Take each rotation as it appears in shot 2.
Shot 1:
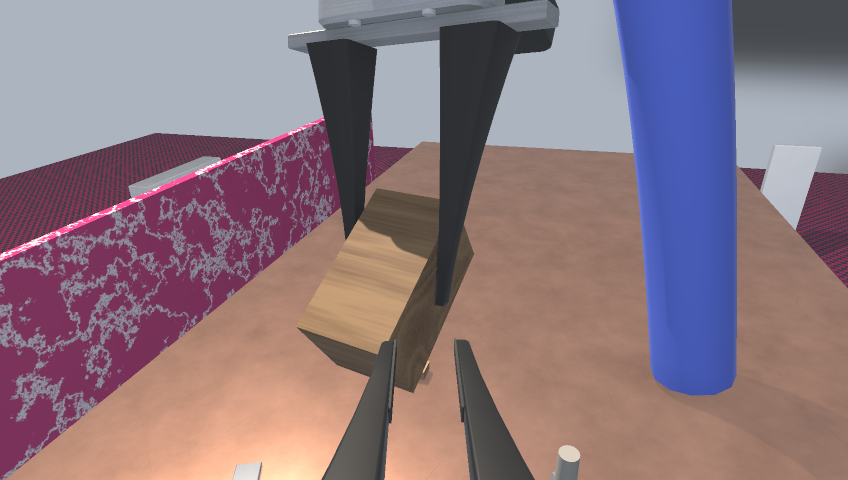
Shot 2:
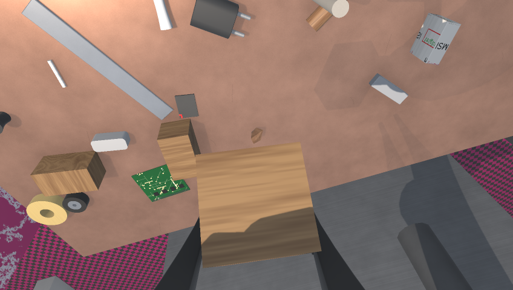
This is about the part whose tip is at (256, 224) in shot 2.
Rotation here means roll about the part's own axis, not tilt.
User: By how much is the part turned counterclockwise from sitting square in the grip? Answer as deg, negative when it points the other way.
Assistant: 6.7
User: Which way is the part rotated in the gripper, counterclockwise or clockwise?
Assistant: Counterclockwise
